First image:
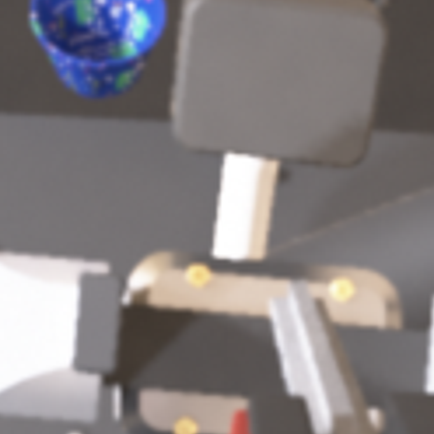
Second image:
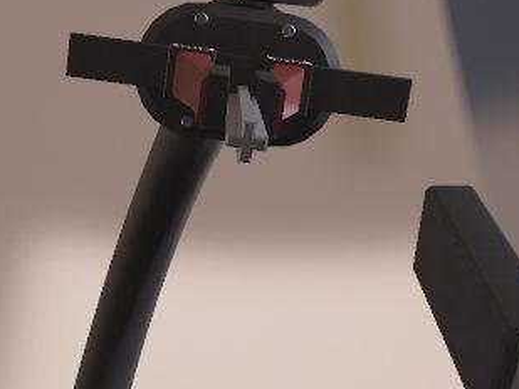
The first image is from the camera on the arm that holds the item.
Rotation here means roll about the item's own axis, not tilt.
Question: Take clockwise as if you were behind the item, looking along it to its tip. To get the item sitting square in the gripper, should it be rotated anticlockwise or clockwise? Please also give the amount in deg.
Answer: 0°
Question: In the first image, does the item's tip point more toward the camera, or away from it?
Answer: away
